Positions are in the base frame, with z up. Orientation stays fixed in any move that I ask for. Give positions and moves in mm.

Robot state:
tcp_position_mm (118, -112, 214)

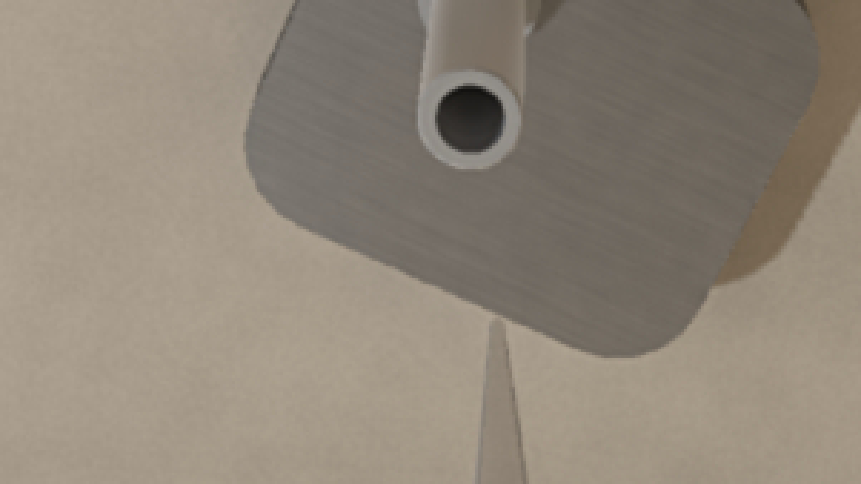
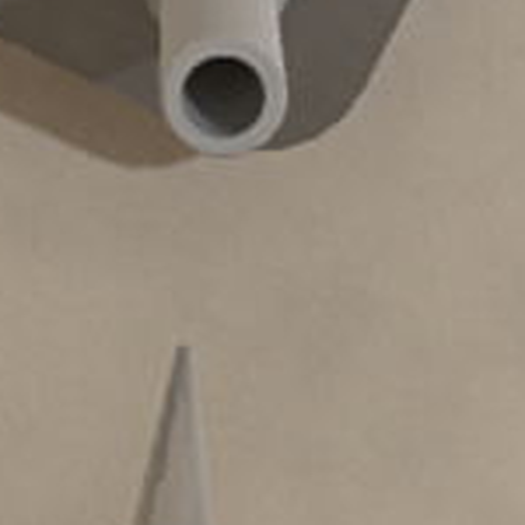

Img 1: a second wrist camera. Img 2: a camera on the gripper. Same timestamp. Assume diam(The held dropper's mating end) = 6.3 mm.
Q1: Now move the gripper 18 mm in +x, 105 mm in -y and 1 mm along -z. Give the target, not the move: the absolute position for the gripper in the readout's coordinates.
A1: (136, -217, 213)
